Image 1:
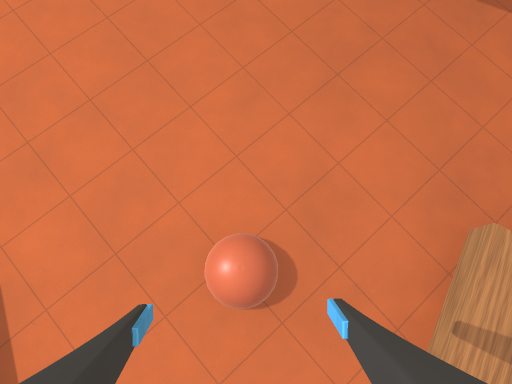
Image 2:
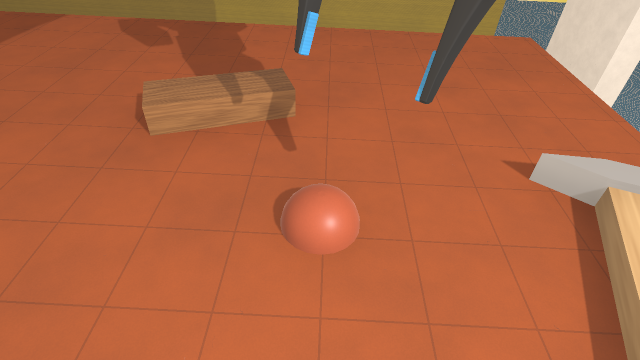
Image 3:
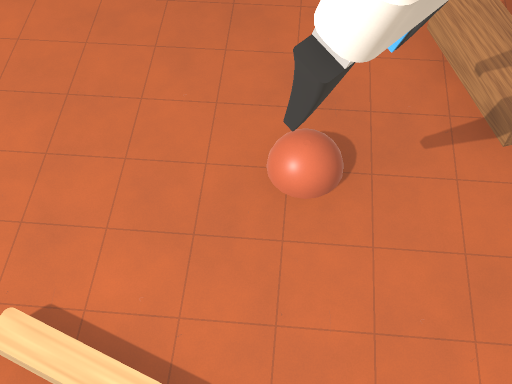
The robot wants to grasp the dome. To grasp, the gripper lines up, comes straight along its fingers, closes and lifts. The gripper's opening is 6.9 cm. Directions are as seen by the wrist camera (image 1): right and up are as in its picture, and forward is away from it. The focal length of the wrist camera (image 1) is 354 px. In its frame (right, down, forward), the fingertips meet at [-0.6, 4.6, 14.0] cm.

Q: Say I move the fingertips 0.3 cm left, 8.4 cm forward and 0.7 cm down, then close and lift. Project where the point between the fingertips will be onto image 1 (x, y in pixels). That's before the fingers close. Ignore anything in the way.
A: [241, 276]

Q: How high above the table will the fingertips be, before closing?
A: 0.7 cm

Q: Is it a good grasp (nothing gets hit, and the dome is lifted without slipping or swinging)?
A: Yes.
